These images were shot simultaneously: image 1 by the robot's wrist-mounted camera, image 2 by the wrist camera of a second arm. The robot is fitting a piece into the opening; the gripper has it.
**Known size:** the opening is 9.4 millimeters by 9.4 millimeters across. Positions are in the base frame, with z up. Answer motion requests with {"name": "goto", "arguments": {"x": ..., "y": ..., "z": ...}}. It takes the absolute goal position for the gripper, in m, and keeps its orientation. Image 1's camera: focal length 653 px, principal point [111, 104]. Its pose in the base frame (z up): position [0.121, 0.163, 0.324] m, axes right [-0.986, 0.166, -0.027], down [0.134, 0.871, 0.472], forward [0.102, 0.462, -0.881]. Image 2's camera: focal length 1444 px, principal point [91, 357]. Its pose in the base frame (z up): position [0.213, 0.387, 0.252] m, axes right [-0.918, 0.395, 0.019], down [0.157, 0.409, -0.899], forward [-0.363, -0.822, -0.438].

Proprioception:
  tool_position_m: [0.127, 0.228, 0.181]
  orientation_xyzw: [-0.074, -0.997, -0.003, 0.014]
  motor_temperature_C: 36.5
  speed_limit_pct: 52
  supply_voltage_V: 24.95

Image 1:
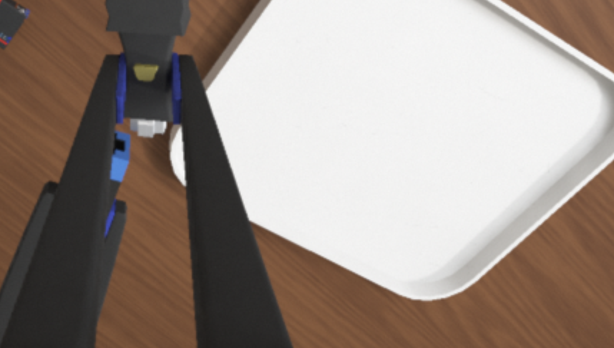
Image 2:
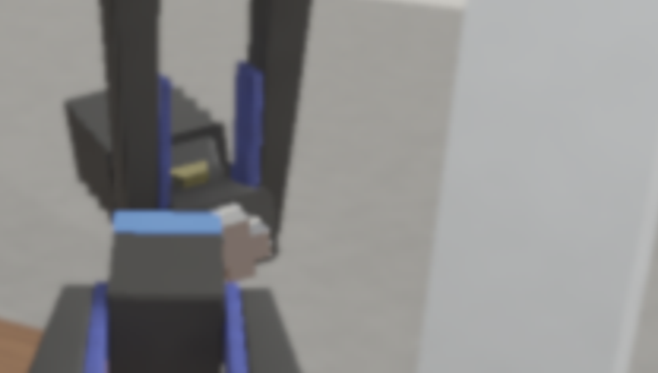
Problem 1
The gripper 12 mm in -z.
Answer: {"name": "goto", "arguments": {"x": 0.127, "y": 0.228, "z": 0.169}}
